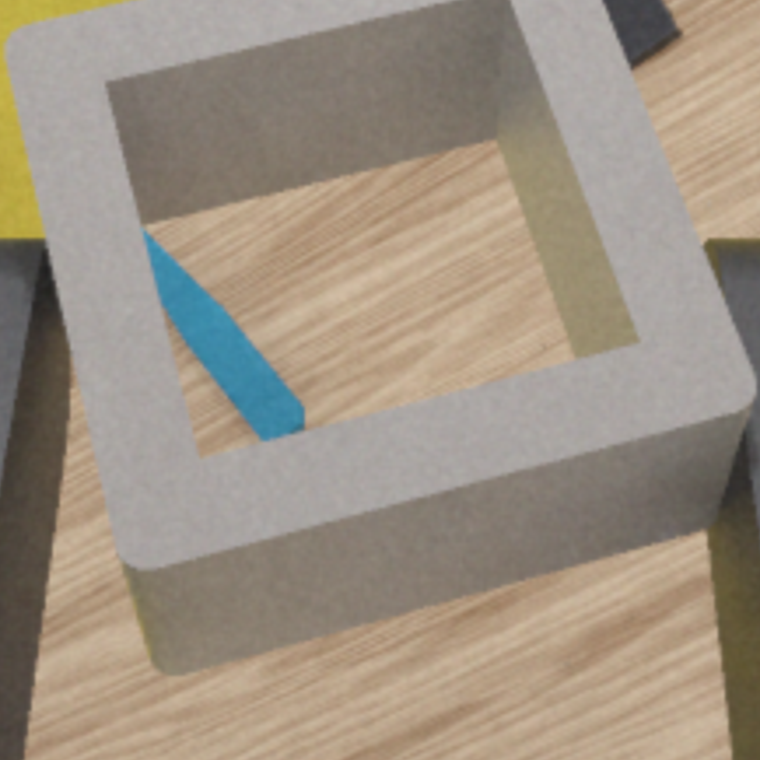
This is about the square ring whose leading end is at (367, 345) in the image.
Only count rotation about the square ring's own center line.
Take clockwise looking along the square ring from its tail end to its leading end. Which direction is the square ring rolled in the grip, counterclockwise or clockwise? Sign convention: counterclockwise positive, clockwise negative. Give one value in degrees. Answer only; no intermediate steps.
+16.0

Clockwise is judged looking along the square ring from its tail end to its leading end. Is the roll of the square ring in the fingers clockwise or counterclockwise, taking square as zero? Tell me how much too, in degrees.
Counterclockwise, 16.0 degrees

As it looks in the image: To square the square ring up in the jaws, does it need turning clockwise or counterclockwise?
Clockwise

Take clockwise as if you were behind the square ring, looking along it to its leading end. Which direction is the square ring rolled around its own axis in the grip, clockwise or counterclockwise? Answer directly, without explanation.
Counterclockwise
